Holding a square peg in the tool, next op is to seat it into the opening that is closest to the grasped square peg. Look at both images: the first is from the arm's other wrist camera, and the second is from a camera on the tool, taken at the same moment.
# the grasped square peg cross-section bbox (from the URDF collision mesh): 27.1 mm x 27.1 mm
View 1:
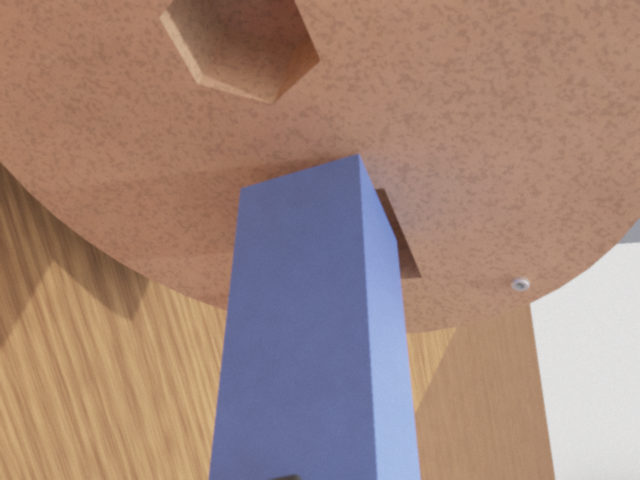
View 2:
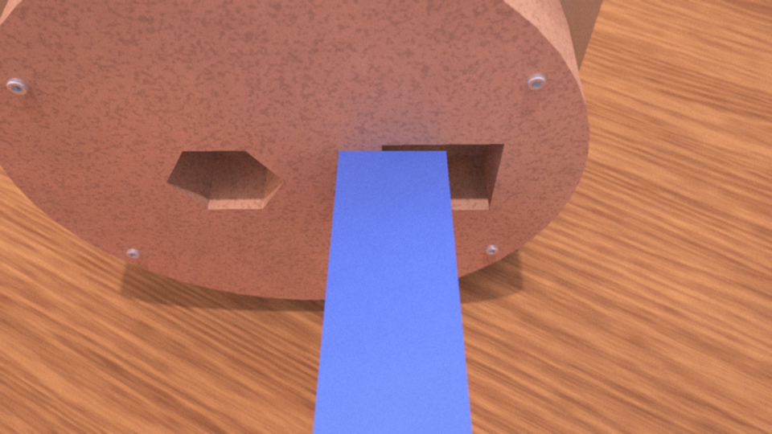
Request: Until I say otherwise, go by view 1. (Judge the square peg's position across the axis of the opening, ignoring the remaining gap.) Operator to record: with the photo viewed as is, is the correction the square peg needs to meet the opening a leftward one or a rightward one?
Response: Rightward
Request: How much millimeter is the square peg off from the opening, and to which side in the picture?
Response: 6.4 mm to the left
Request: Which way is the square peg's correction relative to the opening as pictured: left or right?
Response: Right
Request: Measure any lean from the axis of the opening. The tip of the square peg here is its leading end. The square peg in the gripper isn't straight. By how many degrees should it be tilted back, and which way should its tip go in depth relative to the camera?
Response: 8°, tip toward the camera
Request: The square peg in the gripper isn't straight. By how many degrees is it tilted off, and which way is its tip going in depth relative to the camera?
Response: 8°, tip away from the camera
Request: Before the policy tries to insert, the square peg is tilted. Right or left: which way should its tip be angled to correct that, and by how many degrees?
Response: Right, 11 degrees
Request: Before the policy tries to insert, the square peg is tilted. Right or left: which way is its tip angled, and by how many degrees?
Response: Left, 11 degrees
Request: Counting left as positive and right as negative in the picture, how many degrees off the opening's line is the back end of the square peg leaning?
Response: -11°
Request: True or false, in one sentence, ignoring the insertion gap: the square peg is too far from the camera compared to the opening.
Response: False, it is not too far from the camera.
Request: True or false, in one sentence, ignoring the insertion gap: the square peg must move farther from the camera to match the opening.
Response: True, it must move farther from the camera.
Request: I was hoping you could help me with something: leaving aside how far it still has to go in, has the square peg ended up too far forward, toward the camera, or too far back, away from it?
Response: forward
